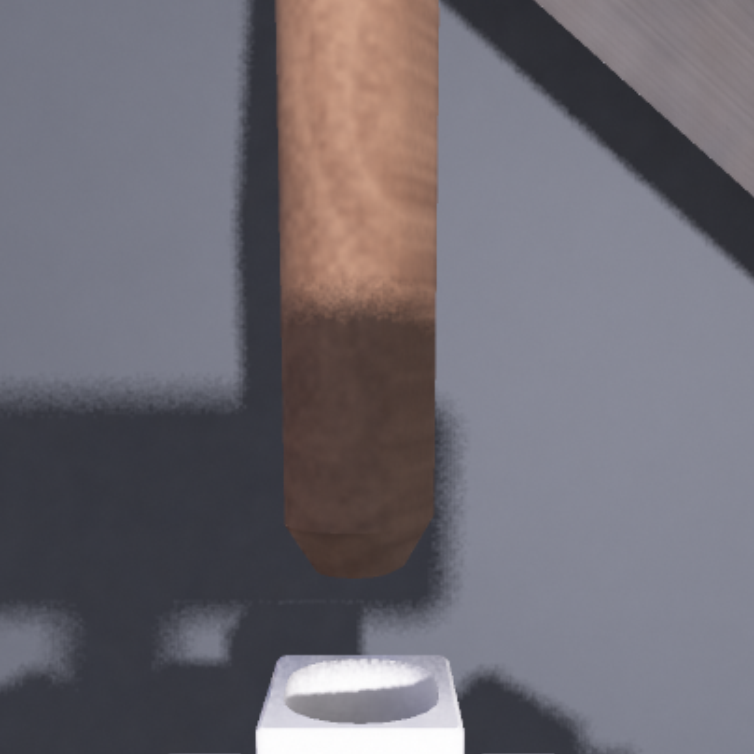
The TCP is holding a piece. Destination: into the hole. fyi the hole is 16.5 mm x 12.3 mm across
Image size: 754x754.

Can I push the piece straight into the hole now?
No. Roll the piece 24° anticlockwise, as seen from its back end. Move the piece 2 mm toward the viewer. Then slide it straight in.

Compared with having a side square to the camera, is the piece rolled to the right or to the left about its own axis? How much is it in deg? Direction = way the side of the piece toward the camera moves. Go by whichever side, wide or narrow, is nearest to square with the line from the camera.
Left, 25°
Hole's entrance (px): (361, 688)
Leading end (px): (360, 566)
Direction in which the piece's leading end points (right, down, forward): [0.00, 0.98, 0.21]

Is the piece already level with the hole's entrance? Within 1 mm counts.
No
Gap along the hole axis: 10 mm
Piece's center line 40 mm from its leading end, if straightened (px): (359, 34)
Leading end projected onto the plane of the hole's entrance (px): (361, 680)
